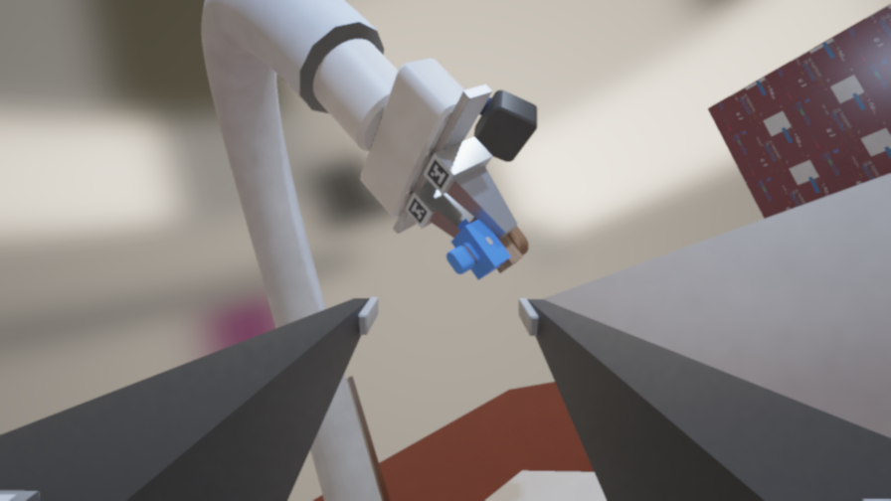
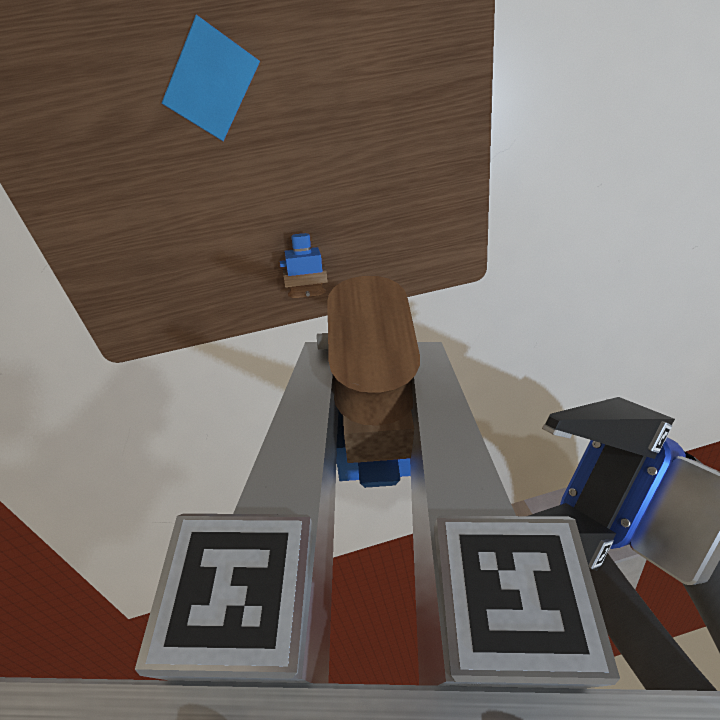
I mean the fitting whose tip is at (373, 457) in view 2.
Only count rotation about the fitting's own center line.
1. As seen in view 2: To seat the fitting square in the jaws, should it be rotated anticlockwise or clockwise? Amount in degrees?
5° clockwise
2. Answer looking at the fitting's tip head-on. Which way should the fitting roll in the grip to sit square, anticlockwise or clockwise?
Anticlockwise
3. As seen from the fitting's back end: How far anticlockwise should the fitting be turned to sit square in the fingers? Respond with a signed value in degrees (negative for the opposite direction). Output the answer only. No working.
-5
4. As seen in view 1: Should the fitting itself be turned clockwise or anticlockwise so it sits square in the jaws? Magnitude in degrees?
5° anticlockwise
